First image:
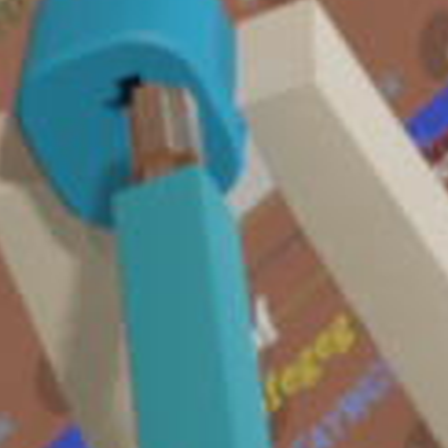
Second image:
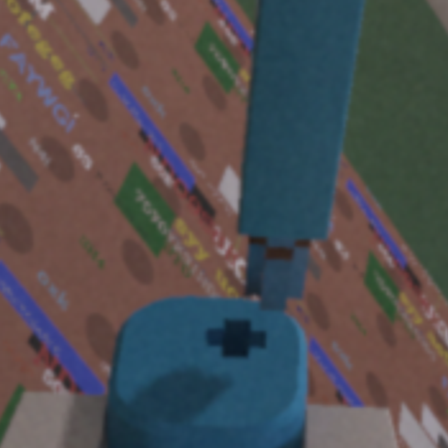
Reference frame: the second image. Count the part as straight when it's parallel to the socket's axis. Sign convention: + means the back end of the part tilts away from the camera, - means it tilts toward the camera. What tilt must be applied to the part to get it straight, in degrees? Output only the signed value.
+15
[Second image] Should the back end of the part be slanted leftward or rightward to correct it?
It should be slanted leftward.
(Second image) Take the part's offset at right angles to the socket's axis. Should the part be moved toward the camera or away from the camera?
toward the camera
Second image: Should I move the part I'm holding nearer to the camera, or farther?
I should move it nearer.
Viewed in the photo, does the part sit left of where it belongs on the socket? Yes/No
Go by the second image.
No
